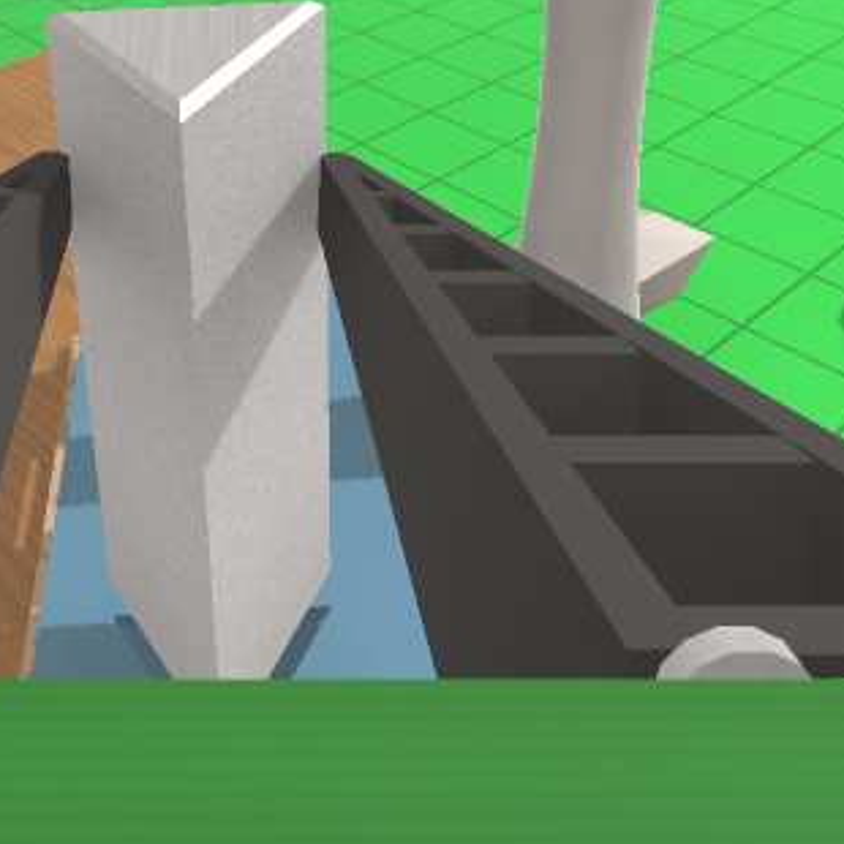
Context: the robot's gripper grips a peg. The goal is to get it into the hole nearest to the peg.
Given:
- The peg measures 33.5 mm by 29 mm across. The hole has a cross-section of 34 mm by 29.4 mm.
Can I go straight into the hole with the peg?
Yes. It's lined up and straight, so slide it straight in.
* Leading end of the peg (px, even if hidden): (221, 634)
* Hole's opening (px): (223, 666)
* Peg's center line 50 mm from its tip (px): (203, 355)
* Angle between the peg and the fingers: 75°
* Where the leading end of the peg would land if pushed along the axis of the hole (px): (223, 666)
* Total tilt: 0°
